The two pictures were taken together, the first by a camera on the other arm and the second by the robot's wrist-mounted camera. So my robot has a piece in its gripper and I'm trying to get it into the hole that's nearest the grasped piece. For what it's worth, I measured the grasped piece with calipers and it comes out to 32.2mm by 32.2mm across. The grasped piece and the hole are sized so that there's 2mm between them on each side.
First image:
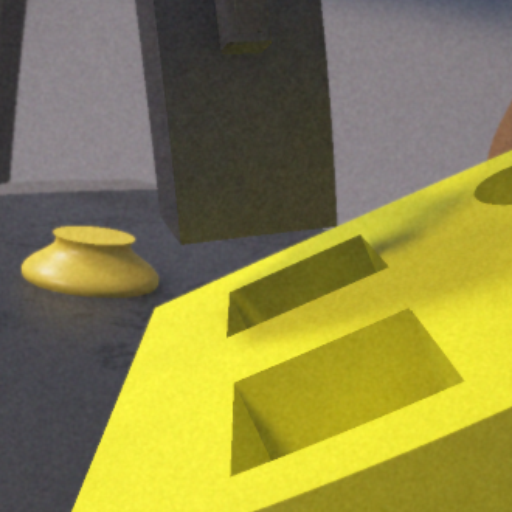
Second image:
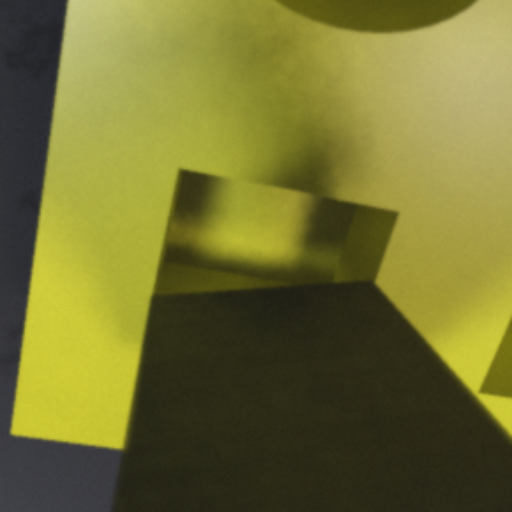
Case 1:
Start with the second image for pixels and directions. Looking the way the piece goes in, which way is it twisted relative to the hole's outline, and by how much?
Counterclockwise, 13°
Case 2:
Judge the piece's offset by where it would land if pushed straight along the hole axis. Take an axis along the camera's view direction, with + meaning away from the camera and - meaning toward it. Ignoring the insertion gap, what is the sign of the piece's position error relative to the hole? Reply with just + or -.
+
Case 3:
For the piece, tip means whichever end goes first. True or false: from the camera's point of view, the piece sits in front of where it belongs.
False
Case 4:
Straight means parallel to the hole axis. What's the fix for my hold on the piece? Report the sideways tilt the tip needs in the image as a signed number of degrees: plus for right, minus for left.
7°
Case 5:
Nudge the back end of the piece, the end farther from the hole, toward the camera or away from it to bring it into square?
Away from it
